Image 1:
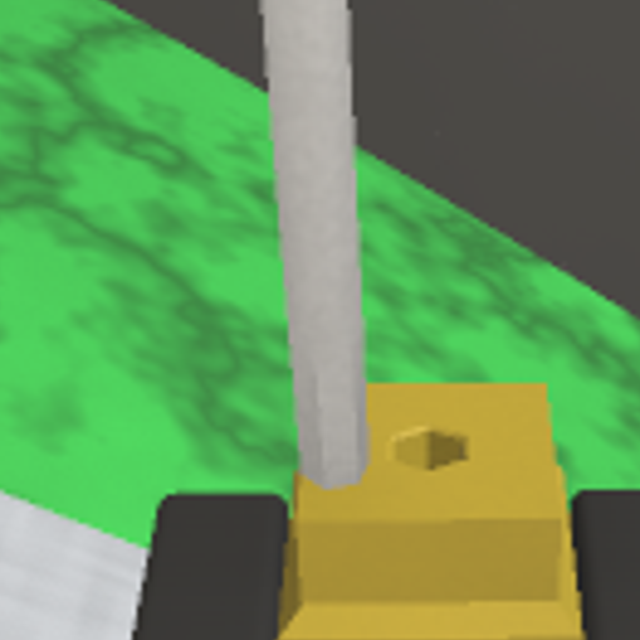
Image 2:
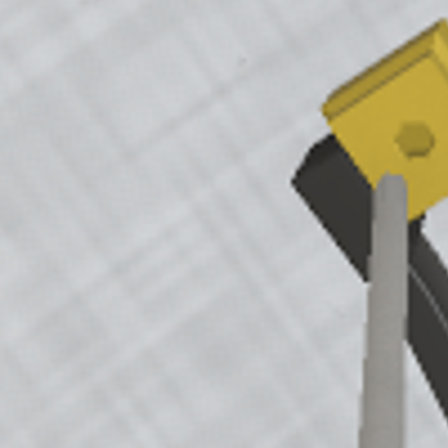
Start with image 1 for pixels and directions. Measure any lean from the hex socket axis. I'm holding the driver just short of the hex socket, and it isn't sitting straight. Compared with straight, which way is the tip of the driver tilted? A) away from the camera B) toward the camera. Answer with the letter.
A
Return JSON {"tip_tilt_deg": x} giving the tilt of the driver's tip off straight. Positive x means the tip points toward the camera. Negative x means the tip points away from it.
{"tip_tilt_deg": -9}
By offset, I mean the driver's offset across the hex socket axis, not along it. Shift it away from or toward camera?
Away
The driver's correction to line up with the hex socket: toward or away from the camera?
Away
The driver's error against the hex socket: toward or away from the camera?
Toward
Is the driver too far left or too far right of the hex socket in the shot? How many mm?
Left, 5.8 mm
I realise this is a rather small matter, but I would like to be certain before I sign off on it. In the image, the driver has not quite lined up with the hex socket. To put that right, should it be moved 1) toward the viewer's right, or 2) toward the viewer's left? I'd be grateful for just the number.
1
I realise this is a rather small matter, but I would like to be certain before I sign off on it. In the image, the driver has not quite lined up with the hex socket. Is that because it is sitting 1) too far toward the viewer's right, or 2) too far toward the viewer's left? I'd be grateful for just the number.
2
